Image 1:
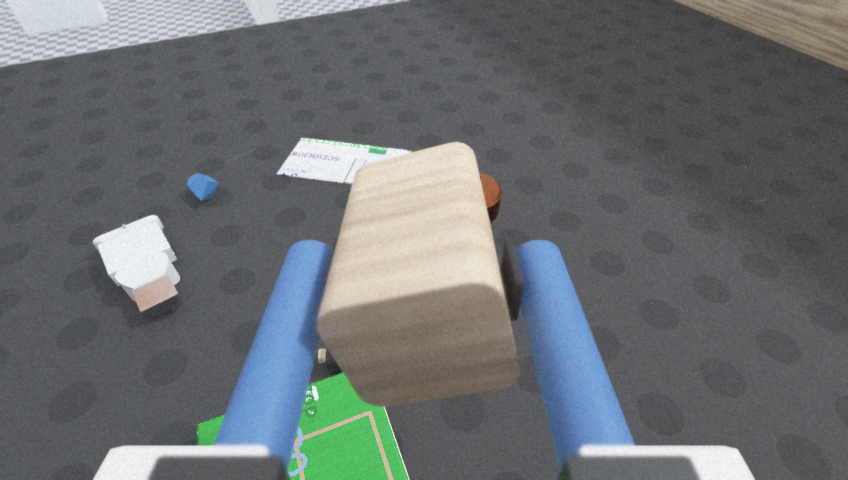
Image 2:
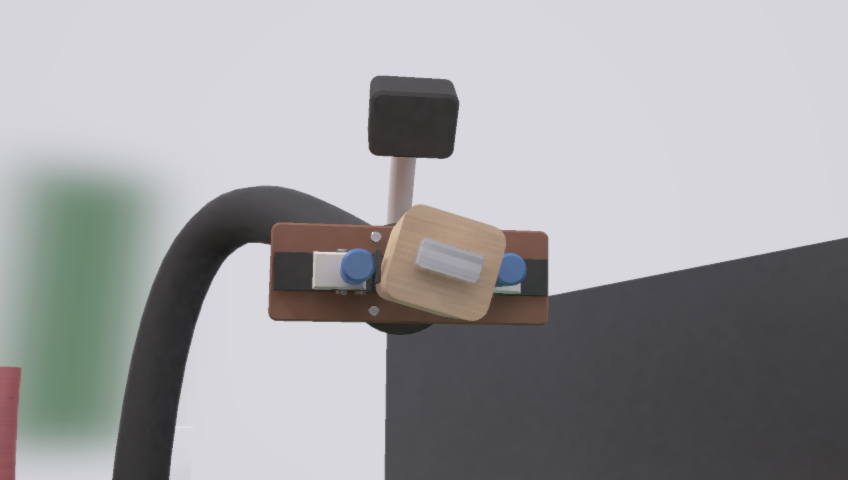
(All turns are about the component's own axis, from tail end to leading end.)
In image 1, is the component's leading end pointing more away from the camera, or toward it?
Away
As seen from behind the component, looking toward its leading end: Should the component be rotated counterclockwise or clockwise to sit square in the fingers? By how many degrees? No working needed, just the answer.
Clockwise, 15 degrees
